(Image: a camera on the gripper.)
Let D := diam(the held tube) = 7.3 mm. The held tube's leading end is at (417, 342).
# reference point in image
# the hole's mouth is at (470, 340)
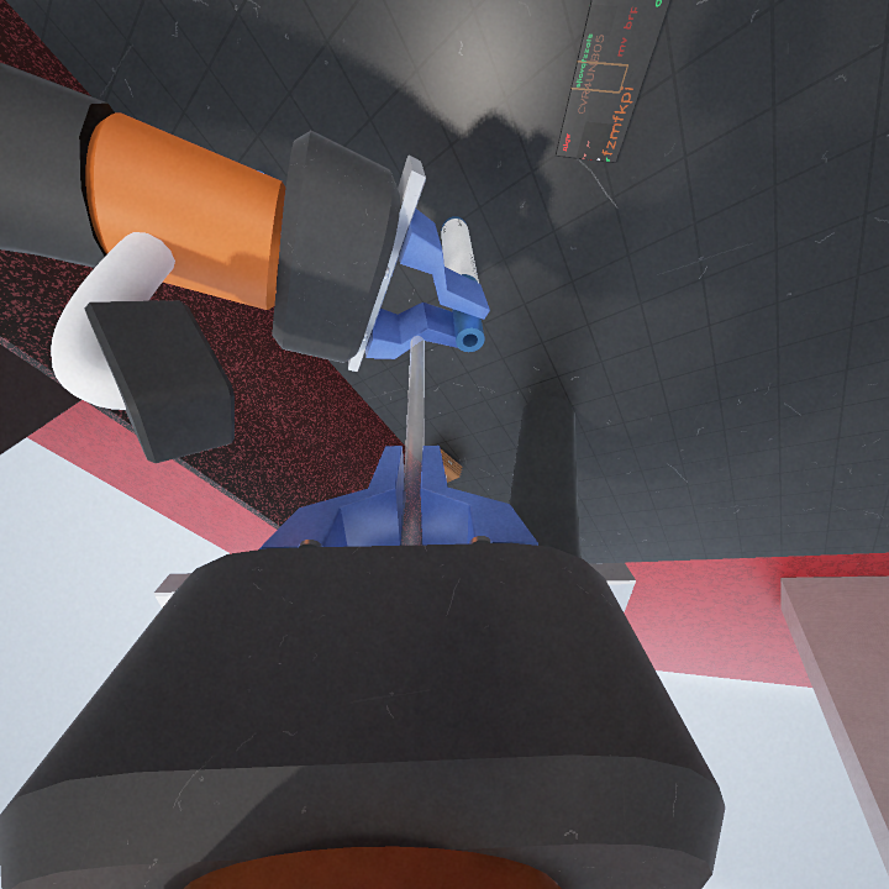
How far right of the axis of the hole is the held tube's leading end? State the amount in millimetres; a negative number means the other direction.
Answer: -27
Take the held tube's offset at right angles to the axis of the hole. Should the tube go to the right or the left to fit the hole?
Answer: It should go to the right.
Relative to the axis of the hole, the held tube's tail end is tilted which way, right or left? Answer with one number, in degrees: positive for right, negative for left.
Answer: -1
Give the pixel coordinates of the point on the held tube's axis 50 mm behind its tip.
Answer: (415, 415)
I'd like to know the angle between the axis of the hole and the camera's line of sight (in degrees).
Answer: 37°
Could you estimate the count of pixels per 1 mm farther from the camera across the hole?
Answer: 1.6
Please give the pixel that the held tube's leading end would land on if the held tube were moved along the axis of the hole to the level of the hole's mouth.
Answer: (417, 341)
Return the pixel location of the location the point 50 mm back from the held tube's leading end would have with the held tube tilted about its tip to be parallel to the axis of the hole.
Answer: (417, 415)
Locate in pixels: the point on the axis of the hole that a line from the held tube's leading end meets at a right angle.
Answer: (470, 341)
